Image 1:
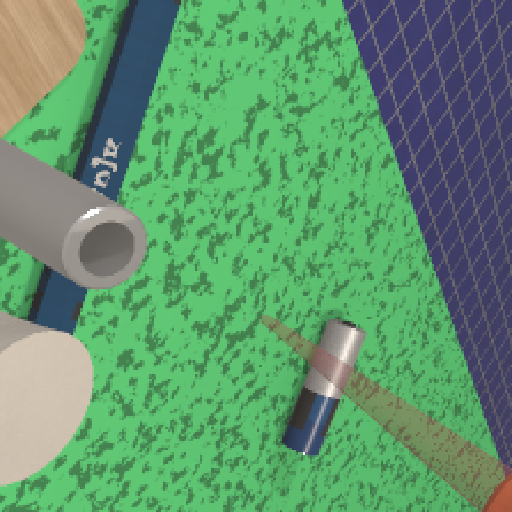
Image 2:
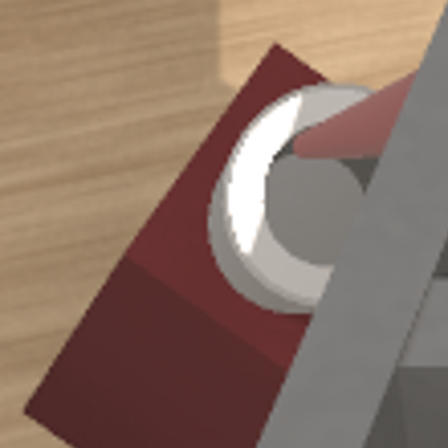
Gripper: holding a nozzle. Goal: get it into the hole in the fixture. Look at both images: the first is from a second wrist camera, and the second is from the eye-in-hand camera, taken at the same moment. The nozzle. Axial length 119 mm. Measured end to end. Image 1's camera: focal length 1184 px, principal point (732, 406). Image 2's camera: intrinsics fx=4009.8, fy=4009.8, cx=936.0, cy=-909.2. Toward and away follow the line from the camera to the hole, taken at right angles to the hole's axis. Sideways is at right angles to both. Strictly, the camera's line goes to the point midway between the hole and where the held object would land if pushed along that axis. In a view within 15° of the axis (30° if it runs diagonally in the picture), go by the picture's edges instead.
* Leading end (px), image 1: (264, 318)
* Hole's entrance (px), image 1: (107, 249)
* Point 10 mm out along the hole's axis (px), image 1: (150, 274)
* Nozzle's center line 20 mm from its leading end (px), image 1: (377, 402)
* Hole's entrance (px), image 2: (333, 193)
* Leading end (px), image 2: (305, 145)
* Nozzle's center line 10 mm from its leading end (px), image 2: (362, 130)
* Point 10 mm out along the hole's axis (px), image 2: (341, 187)
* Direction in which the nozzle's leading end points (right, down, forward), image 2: [-0.42, 0.30, 0.86]
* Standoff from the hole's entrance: 33.9 mm
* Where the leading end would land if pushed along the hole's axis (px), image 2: (282, 172)
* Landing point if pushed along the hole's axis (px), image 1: (107, 228)
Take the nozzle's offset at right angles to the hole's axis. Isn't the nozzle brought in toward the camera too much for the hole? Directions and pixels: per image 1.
Yes
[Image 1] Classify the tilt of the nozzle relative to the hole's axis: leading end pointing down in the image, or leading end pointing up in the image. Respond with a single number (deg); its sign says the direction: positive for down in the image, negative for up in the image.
-5.8
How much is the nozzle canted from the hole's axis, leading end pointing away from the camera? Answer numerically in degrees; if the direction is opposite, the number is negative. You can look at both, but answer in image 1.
-12.6
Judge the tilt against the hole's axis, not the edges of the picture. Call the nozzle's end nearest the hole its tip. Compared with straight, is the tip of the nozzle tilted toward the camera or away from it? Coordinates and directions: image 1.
The tip is tilted 12.6° toward the camera.
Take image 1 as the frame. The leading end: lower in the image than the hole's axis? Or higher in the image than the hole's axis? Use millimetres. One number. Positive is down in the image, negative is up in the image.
-2.6
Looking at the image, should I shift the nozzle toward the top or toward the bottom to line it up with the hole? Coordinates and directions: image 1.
Shift it toward the bottom of the image.
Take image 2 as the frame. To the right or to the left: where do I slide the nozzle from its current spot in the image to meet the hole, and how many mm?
To the right, 3.0 mm
